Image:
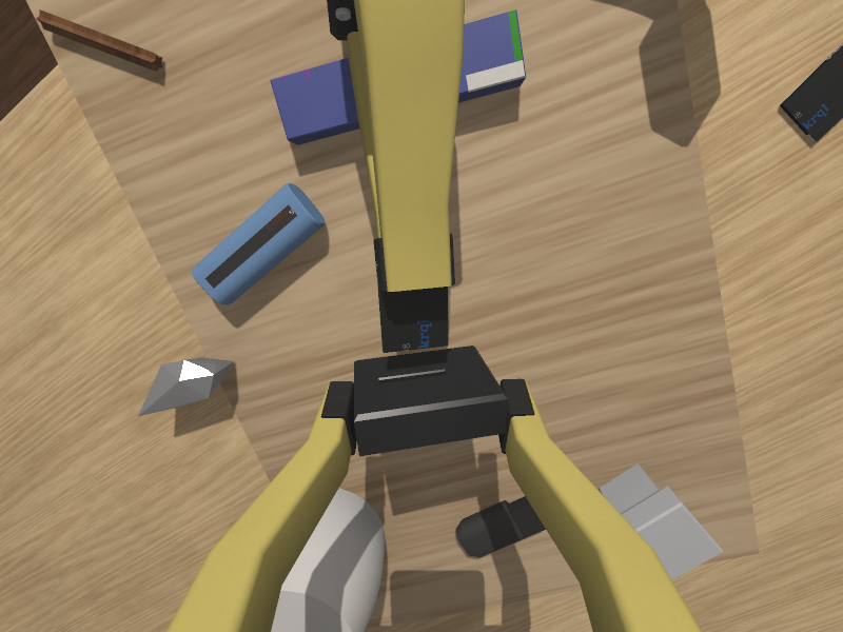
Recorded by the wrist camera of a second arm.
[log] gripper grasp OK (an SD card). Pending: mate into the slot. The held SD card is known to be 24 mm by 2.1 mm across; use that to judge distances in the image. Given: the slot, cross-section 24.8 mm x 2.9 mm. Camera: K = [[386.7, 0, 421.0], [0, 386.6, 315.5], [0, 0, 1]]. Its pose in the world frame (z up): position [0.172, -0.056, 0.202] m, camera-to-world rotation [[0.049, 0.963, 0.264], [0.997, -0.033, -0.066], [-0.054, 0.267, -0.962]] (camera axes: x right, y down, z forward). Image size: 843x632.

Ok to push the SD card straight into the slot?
No. Swing the SD card's tail end 3° nearer to the camera, pivoting on its leading end. Roll it 2° clockwise, as seen from its tail end. Move the SD card 1.8 mm to the left. Then guide it straight in.
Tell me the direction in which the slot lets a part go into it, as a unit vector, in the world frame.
[0.99, 0.00, -0.14]
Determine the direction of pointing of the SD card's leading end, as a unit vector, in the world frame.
[1.00, -0.02, -0.09]
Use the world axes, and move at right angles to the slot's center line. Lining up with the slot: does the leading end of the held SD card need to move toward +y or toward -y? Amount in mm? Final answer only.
1.8 mm -y
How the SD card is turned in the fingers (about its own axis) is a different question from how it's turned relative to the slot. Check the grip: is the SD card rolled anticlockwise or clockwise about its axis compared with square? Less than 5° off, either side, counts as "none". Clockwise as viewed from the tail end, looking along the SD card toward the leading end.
none
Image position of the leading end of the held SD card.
[415, 348]
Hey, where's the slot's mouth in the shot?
[412, 376]
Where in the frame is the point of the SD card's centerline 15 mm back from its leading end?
[414, 309]
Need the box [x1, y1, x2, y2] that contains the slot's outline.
[379, 370, 445, 382]
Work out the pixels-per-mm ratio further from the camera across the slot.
1.4
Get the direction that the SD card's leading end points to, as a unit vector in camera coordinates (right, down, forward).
[0.03, 0.94, 0.35]
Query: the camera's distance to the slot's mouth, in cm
14.7 cm
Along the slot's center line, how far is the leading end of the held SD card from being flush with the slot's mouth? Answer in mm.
11.5 mm
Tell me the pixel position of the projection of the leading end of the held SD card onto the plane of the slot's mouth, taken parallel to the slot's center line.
[417, 375]
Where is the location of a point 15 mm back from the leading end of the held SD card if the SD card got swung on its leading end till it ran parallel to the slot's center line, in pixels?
[413, 310]
